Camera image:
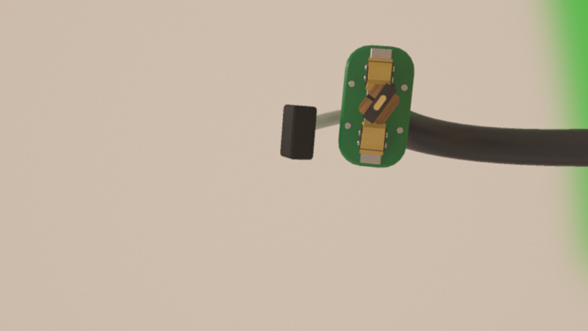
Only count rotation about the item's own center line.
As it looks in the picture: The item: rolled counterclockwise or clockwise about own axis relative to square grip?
Clockwise
